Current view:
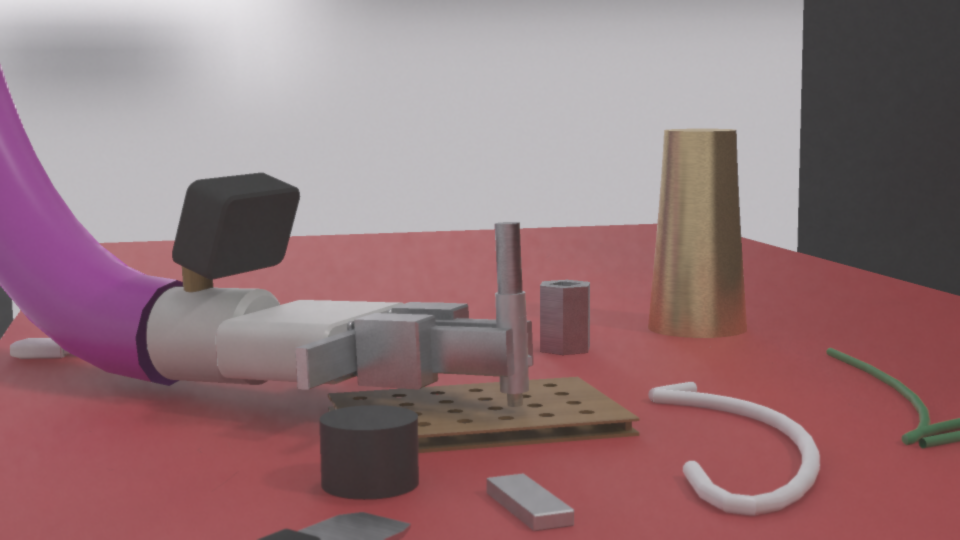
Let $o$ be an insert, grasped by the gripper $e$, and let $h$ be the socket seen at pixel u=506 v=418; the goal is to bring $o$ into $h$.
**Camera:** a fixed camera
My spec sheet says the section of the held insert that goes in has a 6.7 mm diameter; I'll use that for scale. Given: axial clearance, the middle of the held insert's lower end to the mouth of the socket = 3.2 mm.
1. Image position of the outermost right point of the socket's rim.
x=514, y=418

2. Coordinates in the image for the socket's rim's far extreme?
x=506, y=416

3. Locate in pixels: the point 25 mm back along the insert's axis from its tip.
x=512, y=347

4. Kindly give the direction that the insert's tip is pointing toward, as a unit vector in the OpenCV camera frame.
[0.05, 0.99, 0.12]

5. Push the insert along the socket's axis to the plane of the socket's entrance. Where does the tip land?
x=515, y=412

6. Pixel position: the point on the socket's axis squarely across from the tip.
x=506, y=410

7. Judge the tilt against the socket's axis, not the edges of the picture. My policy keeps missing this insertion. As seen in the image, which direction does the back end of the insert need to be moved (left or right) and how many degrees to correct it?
Right, 2.2 degrees

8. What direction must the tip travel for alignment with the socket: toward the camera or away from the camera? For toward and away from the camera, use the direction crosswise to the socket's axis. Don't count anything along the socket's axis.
toward

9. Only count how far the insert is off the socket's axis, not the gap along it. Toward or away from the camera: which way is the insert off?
Away from the camera

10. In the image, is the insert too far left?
No
